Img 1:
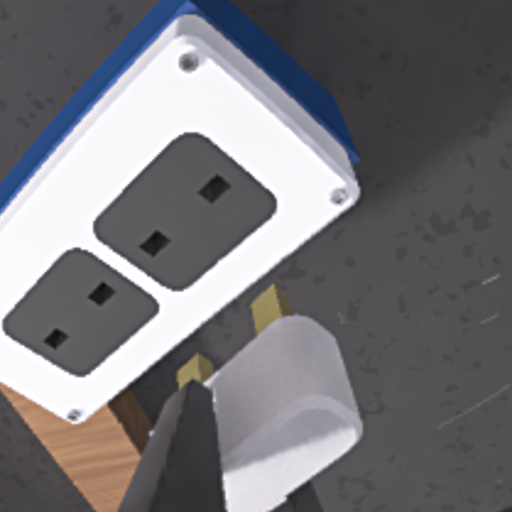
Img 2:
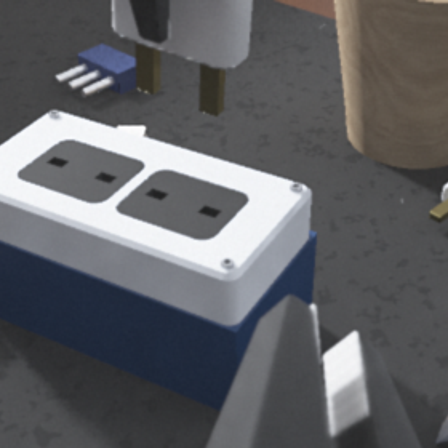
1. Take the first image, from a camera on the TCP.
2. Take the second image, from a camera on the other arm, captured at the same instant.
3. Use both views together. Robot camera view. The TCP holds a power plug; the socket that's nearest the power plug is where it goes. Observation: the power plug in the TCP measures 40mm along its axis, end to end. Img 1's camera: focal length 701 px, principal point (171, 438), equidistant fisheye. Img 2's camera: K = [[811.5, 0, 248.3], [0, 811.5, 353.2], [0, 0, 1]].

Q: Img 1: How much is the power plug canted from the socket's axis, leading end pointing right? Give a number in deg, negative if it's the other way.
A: -4
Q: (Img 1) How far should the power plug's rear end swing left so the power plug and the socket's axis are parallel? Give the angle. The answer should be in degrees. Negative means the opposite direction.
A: 4
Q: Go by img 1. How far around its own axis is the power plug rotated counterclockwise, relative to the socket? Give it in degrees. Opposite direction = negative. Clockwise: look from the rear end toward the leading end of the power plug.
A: 2
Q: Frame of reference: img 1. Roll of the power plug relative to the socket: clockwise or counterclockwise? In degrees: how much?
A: counterclockwise, 2 degrees
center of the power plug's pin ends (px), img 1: (230, 332)
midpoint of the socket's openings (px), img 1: (183, 217)
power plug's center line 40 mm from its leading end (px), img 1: (251, 484)
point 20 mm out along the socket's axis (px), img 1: (181, 261)
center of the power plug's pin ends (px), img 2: (179, 101)
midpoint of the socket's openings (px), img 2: (182, 202)
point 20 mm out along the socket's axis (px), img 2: (179, 152)
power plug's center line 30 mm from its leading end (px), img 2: (180, 3)
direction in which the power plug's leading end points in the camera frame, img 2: [-0.07, 0.67, 0.74]
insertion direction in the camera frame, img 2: [0.00, 0.71, 0.71]
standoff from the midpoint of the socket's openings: 44.2 mm
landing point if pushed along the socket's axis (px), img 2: (187, 220)
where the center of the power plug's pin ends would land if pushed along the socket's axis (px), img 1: (227, 219)
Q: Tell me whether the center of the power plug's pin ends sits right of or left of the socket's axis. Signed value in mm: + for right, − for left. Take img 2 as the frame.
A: 1.1
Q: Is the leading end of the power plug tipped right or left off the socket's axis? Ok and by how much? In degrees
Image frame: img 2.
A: left, 4 degrees
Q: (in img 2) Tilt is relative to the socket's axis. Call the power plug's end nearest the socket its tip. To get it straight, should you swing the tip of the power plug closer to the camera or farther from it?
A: closer
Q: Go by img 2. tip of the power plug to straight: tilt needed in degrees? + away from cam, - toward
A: -3°
